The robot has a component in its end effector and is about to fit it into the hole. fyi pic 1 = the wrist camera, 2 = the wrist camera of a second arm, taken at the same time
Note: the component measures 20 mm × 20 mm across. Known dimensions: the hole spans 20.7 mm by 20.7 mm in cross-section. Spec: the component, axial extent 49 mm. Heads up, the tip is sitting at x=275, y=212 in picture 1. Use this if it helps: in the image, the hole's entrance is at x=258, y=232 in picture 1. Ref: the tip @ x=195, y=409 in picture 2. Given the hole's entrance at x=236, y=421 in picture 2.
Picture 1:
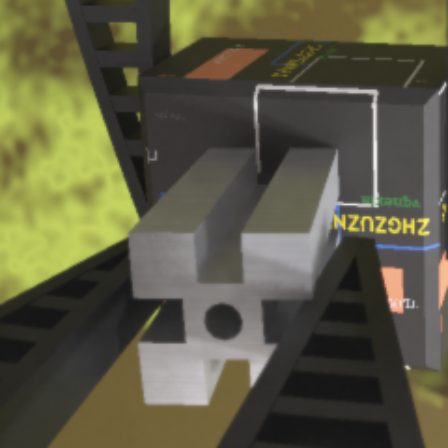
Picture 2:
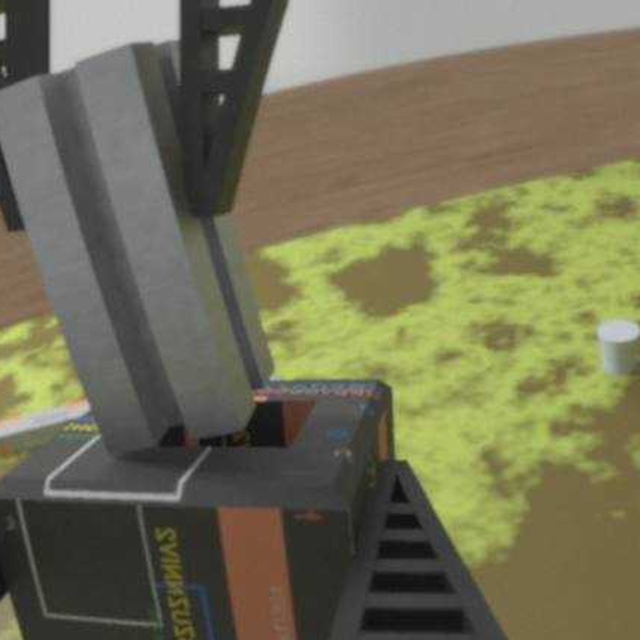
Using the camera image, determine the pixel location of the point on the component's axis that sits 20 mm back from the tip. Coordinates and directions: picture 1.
x=258, y=248

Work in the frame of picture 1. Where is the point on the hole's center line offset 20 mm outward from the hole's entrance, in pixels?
x=216, y=286

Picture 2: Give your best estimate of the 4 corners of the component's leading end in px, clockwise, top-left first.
x=156, y=392, x=275, y=368, x=243, y=430, x=108, y=455

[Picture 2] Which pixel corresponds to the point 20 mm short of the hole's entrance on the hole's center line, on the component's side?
x=225, y=286

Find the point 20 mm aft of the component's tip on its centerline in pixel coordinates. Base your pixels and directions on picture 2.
x=150, y=275

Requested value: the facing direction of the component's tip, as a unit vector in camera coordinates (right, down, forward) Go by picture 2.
[0.18, 0.89, 0.43]

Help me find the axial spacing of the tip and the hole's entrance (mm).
4

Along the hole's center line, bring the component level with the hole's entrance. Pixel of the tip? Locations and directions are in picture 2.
x=197, y=434

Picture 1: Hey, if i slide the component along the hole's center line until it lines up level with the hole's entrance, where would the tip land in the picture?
x=282, y=203

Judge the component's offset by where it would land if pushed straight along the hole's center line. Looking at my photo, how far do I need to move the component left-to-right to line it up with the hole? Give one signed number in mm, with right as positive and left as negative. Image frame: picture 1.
-5 mm

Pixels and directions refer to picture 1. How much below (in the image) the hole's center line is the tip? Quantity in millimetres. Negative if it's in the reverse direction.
-5

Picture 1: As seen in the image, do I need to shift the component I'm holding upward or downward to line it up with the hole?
downward

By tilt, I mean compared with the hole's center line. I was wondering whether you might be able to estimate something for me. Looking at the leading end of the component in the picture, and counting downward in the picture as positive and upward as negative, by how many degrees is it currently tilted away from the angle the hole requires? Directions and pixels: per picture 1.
+7°

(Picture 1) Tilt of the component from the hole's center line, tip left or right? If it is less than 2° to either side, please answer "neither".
Left

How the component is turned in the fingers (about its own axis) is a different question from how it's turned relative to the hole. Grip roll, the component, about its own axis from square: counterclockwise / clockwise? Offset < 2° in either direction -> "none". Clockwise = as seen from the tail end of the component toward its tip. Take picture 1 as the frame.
none
